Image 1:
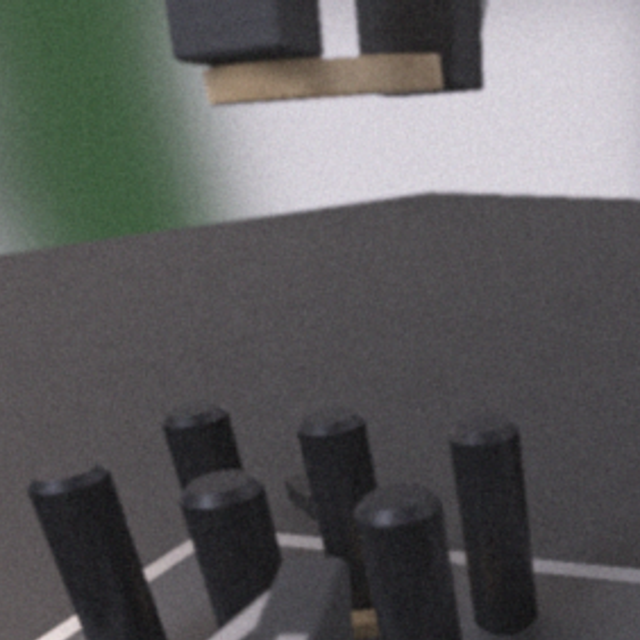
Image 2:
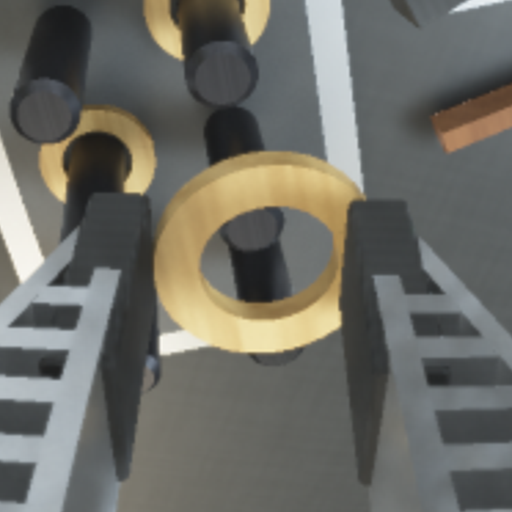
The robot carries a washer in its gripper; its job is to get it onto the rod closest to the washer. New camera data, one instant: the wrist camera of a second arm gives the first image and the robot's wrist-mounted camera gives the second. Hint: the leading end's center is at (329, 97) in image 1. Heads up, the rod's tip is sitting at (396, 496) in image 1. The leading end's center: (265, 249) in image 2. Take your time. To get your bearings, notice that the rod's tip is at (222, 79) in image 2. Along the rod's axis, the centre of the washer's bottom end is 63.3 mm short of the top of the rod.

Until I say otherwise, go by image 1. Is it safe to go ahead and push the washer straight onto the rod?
Yes. It's lined up and straight, so slide it straight on.
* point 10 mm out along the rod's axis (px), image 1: (387, 443)
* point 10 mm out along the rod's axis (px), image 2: (227, 99)
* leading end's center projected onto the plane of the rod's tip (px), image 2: (225, 73)
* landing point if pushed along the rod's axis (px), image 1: (400, 498)
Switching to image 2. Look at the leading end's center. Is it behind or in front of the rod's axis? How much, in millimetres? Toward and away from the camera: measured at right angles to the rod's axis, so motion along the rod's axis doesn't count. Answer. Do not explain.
in front, 1.1 mm
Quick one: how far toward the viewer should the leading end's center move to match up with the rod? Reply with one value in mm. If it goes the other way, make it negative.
-1.1
